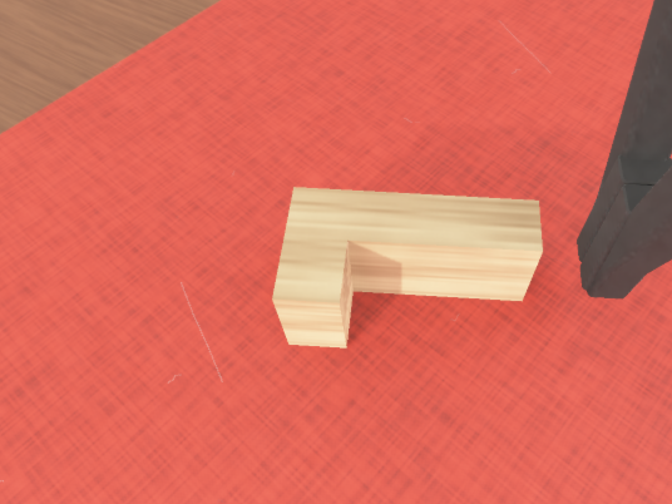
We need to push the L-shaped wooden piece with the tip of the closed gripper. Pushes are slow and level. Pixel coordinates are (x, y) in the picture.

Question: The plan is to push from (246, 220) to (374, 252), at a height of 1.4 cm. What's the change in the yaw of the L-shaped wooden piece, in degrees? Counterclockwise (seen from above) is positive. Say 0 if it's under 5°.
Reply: 0

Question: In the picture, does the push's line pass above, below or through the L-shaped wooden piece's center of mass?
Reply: Through it

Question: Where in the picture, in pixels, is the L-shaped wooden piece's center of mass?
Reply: (392, 256)

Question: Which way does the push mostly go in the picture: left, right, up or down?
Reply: right
